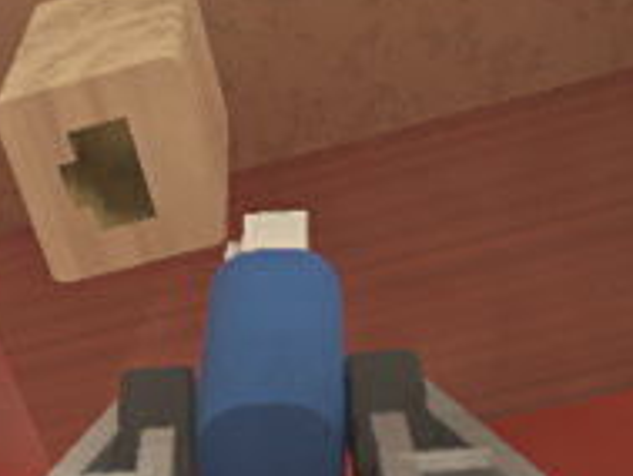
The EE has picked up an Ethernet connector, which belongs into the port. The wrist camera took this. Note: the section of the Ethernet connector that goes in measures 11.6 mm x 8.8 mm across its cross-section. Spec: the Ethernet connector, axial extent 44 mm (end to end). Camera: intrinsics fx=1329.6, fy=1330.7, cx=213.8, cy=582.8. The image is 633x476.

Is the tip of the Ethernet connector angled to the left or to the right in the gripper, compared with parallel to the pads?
right

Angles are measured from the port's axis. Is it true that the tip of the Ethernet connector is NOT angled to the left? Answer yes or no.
yes

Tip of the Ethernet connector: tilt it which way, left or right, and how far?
2.3° to the left

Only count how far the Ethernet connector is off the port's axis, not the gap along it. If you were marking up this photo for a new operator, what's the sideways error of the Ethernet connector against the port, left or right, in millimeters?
Right, 19.1 mm

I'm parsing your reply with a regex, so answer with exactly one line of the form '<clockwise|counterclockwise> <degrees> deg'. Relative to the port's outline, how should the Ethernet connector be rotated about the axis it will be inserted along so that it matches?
counterclockwise 10.6 deg

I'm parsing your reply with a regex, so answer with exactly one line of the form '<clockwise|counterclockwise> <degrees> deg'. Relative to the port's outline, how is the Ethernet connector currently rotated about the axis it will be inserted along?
clockwise 10.6 deg

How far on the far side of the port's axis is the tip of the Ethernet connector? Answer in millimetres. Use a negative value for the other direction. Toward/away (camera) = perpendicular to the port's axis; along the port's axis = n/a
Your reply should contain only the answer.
6.4

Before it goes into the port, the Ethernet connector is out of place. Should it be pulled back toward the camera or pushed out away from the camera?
Pulled back

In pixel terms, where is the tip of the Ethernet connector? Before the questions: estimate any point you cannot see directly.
(278, 261)

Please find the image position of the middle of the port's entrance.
(112, 175)

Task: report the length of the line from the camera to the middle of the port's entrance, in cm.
15.7 cm

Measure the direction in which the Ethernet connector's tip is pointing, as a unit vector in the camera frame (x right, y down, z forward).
[0.05, -0.62, 0.78]

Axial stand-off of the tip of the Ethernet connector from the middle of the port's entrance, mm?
5.6 mm

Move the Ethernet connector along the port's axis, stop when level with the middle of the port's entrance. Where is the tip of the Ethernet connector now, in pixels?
(277, 240)

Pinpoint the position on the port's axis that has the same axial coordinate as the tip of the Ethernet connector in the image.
(108, 195)
